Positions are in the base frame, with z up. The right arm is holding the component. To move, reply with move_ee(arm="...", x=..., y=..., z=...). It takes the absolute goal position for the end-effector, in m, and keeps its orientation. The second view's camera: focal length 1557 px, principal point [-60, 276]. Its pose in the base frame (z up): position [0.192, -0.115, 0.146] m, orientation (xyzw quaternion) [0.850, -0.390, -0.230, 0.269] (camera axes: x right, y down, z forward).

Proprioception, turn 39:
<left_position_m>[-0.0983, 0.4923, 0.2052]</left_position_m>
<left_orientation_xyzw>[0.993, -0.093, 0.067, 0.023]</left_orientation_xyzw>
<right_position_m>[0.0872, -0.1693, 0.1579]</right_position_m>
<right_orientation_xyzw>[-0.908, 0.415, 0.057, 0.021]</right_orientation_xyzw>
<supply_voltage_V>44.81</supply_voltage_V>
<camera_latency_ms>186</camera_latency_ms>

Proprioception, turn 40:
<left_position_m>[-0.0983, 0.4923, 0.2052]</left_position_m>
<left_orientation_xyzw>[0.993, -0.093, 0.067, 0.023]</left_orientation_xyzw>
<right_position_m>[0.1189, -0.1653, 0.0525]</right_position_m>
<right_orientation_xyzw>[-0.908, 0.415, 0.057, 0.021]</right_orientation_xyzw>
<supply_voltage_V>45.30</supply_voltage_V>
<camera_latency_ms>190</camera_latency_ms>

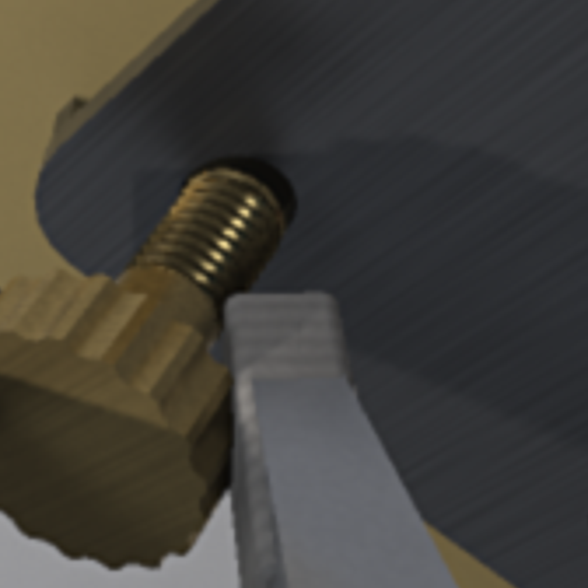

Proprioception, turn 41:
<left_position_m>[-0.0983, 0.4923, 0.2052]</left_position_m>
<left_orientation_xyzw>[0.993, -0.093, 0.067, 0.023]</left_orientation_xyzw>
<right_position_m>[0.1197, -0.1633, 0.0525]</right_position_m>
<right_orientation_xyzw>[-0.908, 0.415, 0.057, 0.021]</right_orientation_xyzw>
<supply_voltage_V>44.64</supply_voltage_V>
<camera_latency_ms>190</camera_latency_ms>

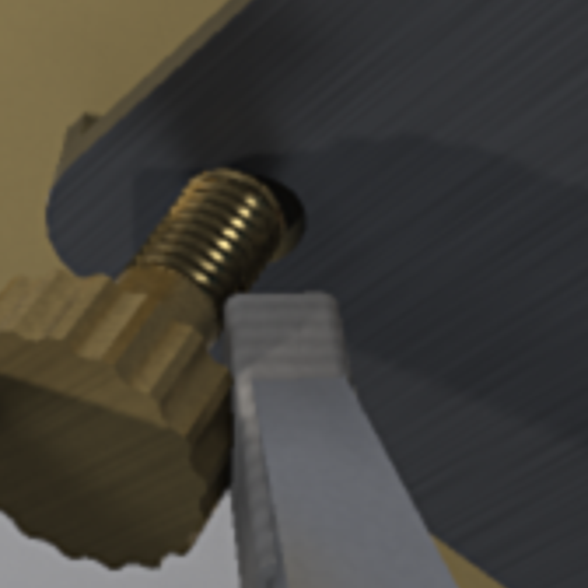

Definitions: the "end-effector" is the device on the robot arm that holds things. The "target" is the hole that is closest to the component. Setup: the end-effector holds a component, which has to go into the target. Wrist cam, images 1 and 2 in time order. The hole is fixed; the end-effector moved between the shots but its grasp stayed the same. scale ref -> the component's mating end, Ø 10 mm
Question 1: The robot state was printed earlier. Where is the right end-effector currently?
[0.1197, -0.1633, 0.0525]
